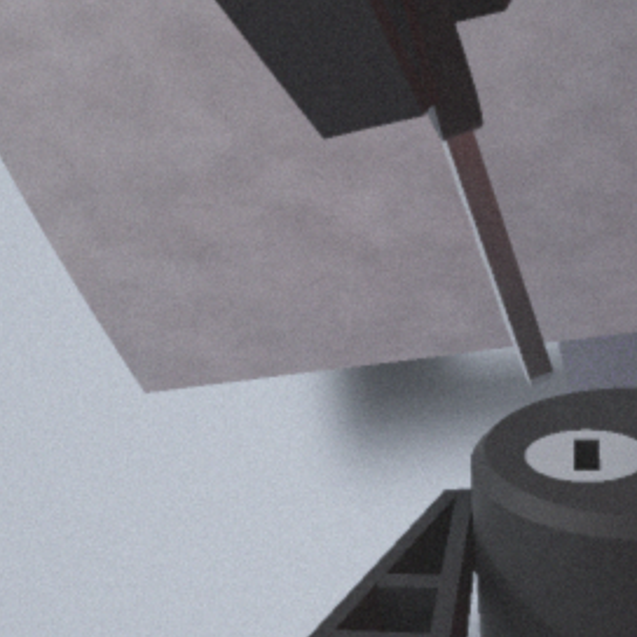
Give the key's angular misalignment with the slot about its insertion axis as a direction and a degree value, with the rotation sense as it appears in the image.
anticlockwise 14.9 deg
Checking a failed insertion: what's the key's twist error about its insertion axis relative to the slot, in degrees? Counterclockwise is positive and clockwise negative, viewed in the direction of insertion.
14.9°
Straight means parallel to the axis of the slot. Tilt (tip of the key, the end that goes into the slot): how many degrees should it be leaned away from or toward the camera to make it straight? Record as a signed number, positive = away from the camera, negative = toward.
-16.3°
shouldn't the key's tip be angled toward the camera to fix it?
yes
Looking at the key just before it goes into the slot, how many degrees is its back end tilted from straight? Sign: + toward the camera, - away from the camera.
+16.3°
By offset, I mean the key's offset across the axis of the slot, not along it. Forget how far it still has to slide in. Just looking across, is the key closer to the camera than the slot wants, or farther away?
closer
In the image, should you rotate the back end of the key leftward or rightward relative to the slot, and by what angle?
Rightward, 14.6°
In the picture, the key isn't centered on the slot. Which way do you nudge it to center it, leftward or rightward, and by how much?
Rightward, 5.5 mm
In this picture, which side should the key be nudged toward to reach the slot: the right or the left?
It should be nudged toward the right.
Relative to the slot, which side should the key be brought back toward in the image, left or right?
Right
